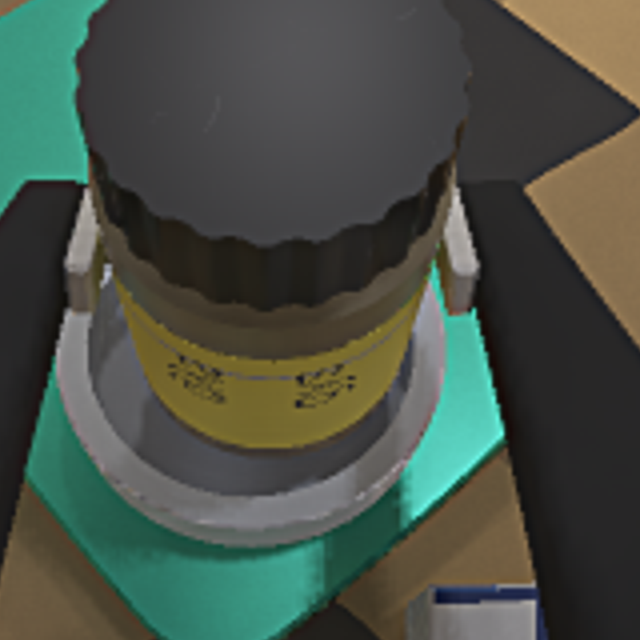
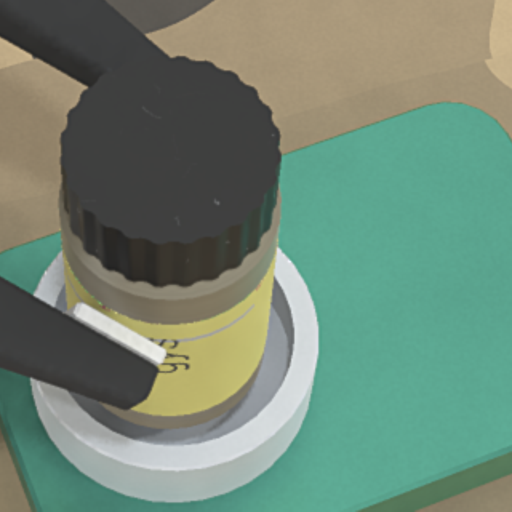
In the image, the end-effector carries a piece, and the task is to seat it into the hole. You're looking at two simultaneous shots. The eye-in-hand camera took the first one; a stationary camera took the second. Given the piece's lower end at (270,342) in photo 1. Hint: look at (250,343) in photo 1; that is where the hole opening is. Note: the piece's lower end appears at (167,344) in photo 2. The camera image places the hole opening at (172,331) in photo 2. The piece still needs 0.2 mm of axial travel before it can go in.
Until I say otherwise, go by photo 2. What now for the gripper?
It's lined up and straight, so slide it straight in.
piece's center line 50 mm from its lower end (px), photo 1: (272,133)
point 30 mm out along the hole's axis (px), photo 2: (173,241)
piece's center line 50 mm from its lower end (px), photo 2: (169,184)
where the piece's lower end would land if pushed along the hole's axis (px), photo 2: (167,344)
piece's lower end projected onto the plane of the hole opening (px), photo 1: (270,342)
